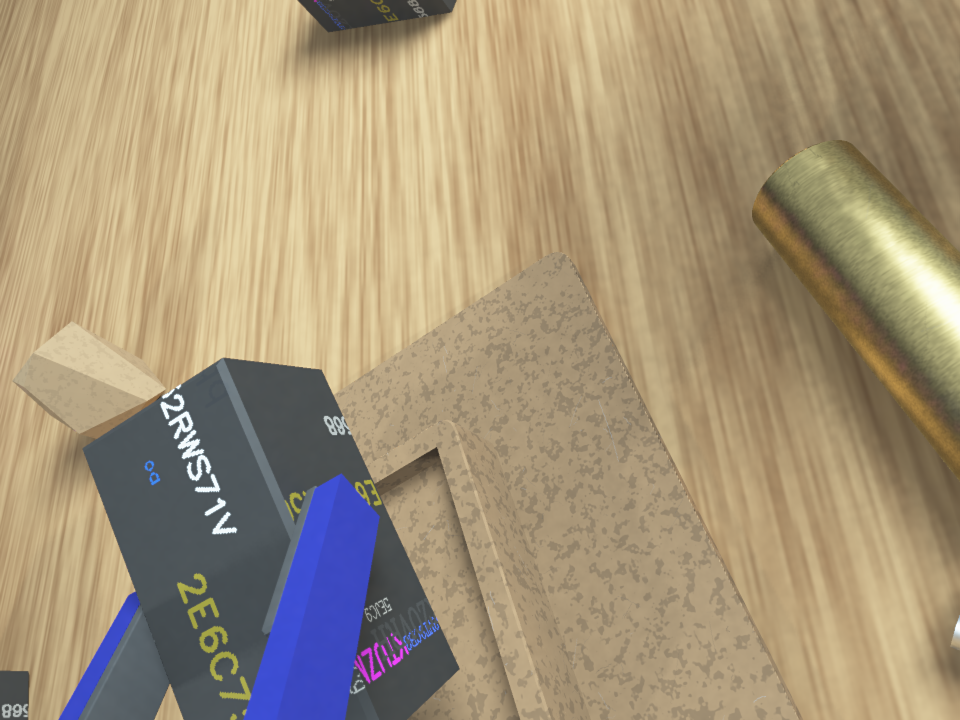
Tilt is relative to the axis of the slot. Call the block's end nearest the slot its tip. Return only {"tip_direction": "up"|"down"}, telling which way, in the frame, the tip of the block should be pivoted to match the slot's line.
{"tip_direction": "down"}

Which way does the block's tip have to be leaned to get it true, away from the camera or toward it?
Toward

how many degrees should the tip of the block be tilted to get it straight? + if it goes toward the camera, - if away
+15°

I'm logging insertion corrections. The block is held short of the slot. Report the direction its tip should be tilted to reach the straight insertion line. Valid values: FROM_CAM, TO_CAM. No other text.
TO_CAM

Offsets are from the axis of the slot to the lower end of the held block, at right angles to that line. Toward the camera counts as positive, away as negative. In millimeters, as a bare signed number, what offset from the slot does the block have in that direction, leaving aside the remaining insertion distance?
-8.2

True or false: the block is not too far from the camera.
False

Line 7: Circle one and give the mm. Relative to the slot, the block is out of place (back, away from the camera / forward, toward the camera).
Back, away from the camera, 8.2 mm

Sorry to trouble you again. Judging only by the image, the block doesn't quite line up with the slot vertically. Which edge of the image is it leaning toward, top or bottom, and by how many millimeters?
Top, 11.6 mm

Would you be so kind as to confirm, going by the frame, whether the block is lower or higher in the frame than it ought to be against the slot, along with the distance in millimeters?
Higher, 11.6 mm

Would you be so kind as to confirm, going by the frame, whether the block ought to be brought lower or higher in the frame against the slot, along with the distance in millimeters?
Lower, 11.6 mm
